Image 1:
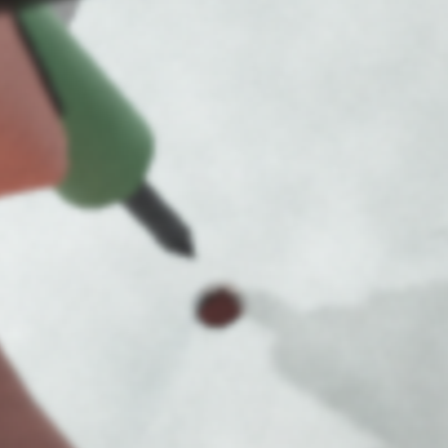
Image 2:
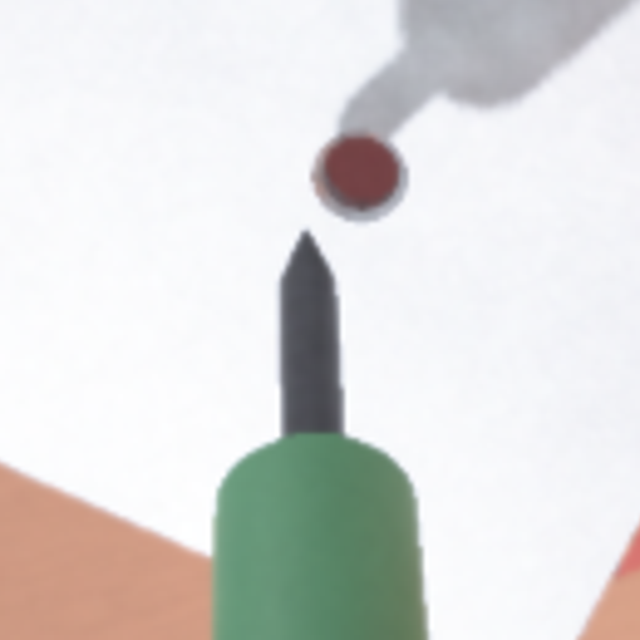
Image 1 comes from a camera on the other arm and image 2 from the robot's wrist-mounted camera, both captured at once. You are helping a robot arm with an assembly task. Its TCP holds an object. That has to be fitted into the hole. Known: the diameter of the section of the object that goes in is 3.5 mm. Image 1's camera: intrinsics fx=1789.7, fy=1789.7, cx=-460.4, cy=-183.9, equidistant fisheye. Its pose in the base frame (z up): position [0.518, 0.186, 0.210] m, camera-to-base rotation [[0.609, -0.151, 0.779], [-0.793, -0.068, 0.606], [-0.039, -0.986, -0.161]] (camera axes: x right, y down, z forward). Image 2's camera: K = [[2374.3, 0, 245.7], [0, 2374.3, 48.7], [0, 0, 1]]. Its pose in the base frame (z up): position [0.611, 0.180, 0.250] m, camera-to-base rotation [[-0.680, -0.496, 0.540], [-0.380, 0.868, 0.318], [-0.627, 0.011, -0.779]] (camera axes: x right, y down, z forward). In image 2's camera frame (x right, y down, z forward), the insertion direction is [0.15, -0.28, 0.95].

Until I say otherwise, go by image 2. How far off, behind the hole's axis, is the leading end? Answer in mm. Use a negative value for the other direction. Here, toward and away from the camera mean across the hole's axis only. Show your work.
Image 2: leading end at [305, 231], hole at [359, 177]
Image 1: leading end at [194, 258], hole at [218, 305]
Let g be the gap along the axis, d the offset away from image 2's camera, and s the offset to the right in image 2
s ≈ -2.1 mm
In image 2 it looks 4.0 mm out along the axis: 0.35 g + 0.94 d + 0.02 s = 4.0
In image 1 it looks 5.1 mm out along the axis: 0.55 g + 0.27 d - 0.79 s = 5.1
Solving: g = 5.1 mm, d = 2.4 mm
Answer: 2.4
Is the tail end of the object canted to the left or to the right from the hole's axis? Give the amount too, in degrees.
12° right
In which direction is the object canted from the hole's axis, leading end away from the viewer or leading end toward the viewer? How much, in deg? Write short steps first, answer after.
Leading end at [305, 231]
30 mm back along its center line: [319, 601]
If it were straight, that would be at [227, 457]
The difference has a component of 122.2 px away from the viewer
At about 18.59 px/mm, that's 122.2 / 18.59 = 6.6 mm
Its tail end leans asin(6.6 / 30) = 13° that way, so its leading end points toward the viewer
Answer: 13° toward
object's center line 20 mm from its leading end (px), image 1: [117, 174]
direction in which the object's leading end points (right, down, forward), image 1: [0.62, 0.56, 0.55]
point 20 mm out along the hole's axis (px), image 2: [321, 303]
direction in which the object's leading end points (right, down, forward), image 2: [0.00, -0.53, 0.85]
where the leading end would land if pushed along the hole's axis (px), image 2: [316, 201]
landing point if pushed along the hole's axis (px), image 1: [199, 287]
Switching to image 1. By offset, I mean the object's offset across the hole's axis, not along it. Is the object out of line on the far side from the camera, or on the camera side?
On the far side from the camera, 2.7 mm.
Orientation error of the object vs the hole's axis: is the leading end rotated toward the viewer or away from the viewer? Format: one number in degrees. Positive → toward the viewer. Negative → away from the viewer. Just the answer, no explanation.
-8
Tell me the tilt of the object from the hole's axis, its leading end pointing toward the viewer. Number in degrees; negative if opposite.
-8
